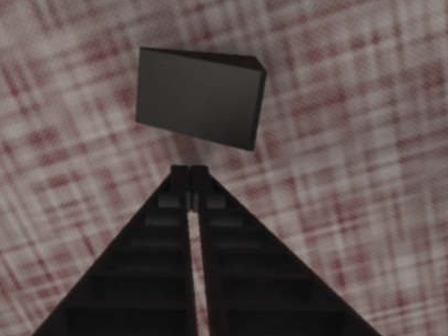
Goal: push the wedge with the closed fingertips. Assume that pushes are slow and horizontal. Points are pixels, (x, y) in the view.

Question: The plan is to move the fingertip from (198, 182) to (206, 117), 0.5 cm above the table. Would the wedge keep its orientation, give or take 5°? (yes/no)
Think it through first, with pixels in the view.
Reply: In the view, it goes mostly up.
The center of mass is at (209, 96).
The push's line passes through the center of mass.
Pushing up, through the center of mass, slides it with almost no turn.
Answer: yes
